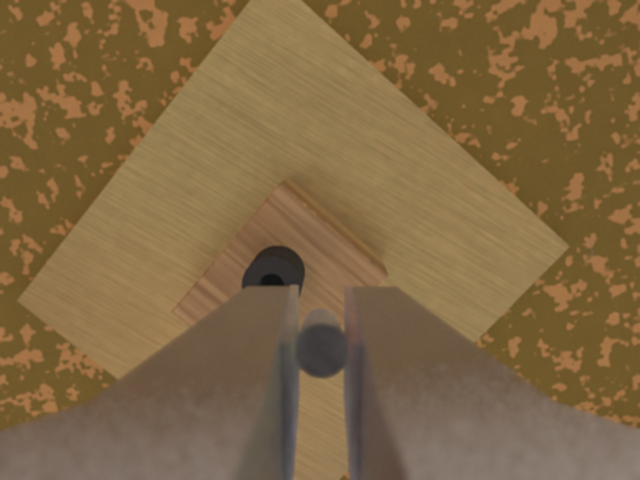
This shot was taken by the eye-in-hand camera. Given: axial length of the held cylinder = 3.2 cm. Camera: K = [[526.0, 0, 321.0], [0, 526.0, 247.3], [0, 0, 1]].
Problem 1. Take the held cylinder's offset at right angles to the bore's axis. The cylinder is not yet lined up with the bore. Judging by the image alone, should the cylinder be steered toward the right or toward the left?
Toward the left

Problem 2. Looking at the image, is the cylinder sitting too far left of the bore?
No

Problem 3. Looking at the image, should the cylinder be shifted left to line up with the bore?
Yes

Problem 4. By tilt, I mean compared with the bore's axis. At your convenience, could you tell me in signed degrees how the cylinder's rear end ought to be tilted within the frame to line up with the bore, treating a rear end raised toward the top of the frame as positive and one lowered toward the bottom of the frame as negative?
-14°

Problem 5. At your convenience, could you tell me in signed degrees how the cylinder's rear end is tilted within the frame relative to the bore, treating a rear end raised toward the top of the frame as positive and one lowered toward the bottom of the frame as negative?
+14°

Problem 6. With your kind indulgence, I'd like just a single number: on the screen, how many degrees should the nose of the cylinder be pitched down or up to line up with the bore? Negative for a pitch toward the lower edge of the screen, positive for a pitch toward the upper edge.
+14°

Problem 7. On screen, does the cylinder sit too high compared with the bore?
Yes

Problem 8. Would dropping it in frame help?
Yes

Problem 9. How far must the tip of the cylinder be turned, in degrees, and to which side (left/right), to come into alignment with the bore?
2 degrees, right

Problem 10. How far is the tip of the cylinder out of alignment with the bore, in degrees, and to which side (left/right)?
2 degrees, left
